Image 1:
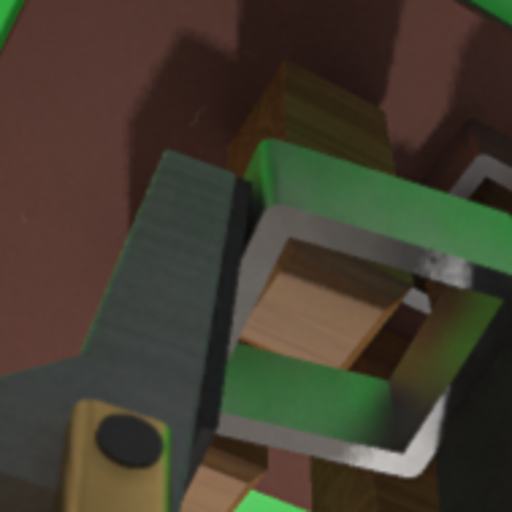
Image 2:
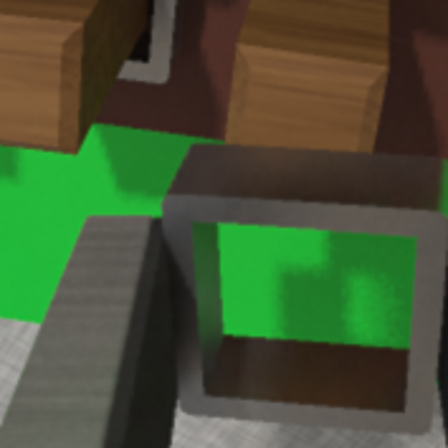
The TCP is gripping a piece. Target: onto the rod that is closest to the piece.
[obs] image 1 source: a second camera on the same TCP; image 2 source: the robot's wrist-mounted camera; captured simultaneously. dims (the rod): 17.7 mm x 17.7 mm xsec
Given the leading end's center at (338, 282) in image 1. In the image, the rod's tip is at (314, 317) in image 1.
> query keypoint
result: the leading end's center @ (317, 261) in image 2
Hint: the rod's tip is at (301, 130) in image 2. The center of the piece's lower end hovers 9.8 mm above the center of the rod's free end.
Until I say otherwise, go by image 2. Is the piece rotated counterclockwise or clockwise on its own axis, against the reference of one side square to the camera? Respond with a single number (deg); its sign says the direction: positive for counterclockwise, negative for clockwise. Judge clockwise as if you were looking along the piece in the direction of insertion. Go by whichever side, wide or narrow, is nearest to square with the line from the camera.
11
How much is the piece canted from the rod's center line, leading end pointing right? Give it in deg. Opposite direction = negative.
4
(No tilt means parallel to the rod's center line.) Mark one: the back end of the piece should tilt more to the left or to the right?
right
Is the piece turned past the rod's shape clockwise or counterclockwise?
counterclockwise
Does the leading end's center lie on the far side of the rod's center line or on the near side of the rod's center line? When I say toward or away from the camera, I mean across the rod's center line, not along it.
Far side
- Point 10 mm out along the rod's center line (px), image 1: (316, 369)
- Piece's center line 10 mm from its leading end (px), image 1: (348, 341)
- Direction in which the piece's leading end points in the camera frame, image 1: [-0.11, -0.66, 0.74]
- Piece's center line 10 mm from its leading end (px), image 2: (305, 310)
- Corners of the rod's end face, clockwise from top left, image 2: (250, 68), (368, 86), (349, 189), (236, 171)
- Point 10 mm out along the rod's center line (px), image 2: (295, 170)
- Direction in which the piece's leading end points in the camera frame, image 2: [0.13, -0.59, 0.79]
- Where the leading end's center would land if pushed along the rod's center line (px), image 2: (321, 218)
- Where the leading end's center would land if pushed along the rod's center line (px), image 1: (334, 233)
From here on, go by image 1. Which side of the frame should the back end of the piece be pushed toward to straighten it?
Left
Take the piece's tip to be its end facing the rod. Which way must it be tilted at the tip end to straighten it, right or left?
right
